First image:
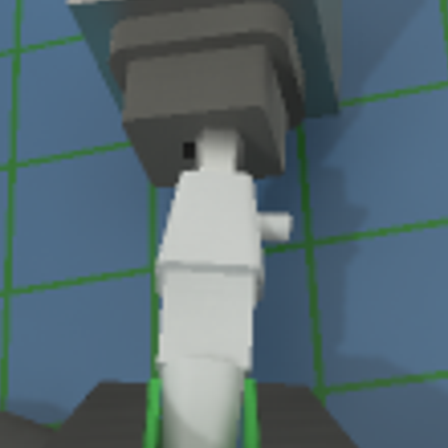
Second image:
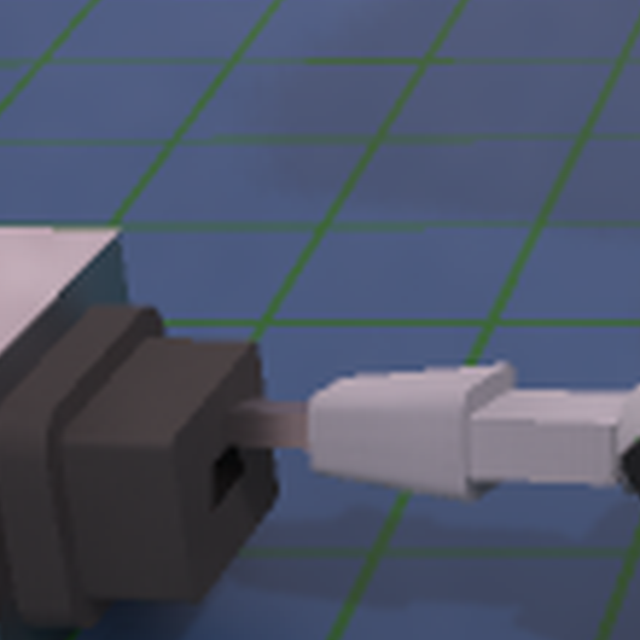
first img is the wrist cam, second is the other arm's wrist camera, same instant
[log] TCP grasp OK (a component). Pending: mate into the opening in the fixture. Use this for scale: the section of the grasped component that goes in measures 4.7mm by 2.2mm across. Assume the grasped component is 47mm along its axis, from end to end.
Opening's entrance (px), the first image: x=205, y=149
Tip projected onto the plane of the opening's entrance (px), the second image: x=234, y=420
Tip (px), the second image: x=236, y=420
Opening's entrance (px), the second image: x=227, y=470
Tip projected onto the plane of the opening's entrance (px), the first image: x=220, y=132
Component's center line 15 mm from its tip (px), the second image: x=458, y=431
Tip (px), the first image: x=220, y=133
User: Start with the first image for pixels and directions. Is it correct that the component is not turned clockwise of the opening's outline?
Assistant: No
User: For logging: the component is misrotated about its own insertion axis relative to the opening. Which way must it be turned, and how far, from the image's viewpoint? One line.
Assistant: counterclockwise 15 degrees
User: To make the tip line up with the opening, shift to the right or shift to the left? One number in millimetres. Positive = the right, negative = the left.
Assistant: -1.4
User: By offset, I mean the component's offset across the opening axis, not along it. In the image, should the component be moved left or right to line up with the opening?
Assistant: Left
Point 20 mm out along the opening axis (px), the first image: x=192, y=321
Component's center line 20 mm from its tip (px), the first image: x=208, y=309
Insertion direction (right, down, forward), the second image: [-0.99, -0.03, 0.15]
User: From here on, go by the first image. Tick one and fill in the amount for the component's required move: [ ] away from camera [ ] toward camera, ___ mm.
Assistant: Away from camera, 3.0 mm
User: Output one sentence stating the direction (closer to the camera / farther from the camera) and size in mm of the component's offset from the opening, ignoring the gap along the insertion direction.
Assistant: The component is 3.0 mm closer to the camera.
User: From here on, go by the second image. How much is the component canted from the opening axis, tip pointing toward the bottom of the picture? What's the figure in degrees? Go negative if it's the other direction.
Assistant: 0
